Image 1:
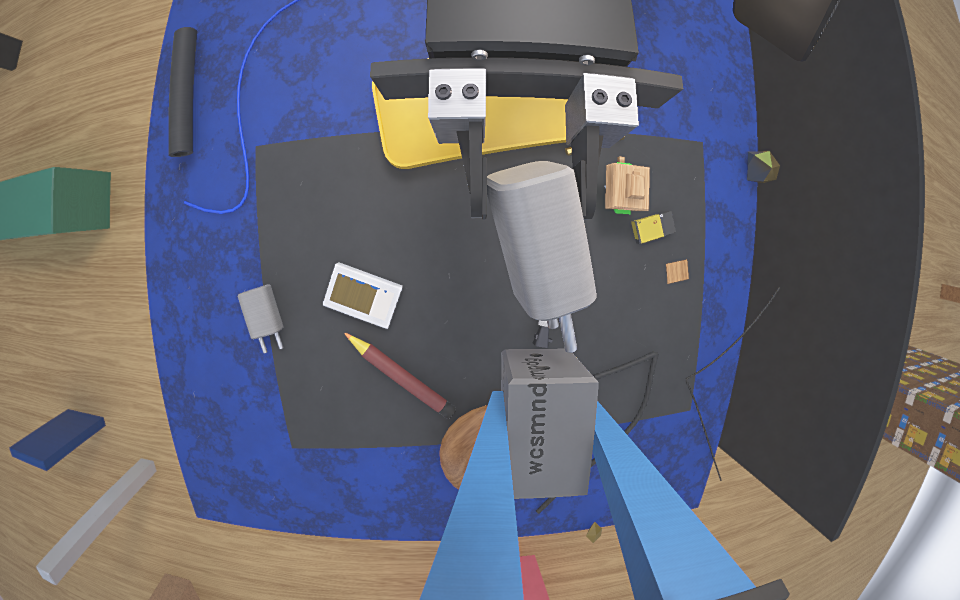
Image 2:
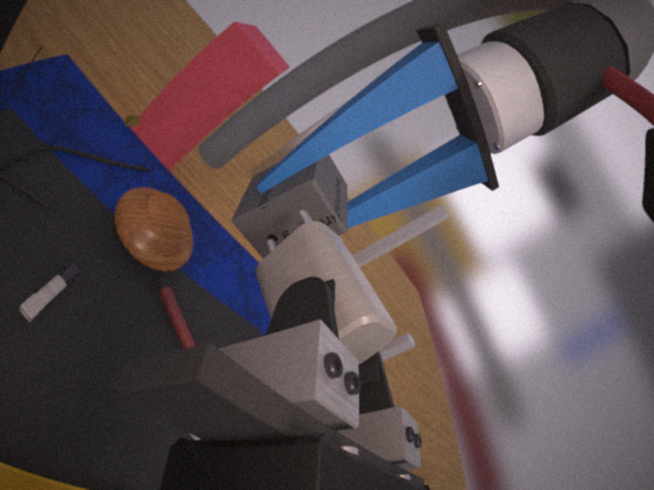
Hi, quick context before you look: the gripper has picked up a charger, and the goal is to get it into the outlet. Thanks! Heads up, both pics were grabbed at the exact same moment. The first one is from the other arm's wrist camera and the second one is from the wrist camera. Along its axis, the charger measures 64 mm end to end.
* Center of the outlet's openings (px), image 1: (539, 361)
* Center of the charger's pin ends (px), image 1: (562, 338)
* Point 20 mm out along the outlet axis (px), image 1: (540, 310)
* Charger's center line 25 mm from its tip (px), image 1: (549, 279)
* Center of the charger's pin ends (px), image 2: (285, 228)
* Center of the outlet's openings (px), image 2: (288, 231)
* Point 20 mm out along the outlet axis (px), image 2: (282, 259)
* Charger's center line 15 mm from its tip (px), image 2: (296, 251)
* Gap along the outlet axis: 0.0103 m
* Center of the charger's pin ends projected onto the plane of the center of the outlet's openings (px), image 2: (289, 214)
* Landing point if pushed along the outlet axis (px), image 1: (560, 364)

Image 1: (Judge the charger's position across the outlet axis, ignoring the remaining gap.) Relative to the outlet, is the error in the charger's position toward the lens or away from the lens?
Toward the lens

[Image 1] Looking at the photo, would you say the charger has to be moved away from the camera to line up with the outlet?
Yes

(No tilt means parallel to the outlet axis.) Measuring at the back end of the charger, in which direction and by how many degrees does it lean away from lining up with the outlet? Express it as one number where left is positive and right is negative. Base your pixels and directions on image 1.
+11.7°

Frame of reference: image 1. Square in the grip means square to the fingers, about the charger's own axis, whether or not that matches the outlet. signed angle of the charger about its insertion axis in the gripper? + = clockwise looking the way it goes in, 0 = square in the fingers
-11.0°

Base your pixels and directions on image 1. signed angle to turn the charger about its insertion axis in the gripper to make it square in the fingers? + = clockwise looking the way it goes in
+11.0°

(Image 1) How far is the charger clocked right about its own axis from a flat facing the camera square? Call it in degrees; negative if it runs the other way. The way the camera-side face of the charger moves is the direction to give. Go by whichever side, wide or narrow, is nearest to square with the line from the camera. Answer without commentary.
+14.8

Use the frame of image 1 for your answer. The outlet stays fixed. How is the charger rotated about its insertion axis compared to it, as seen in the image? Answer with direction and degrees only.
counterclockwise 8.4 degrees

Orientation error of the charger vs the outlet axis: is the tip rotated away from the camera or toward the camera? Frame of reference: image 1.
Away

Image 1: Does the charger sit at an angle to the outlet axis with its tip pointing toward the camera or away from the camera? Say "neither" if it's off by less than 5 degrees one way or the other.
Away

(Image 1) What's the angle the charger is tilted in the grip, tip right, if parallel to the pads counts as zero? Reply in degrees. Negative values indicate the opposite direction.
+15.2

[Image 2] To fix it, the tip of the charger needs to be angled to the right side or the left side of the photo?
It needs to be angled to the right side.

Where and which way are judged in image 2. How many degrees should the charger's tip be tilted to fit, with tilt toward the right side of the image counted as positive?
24.3°
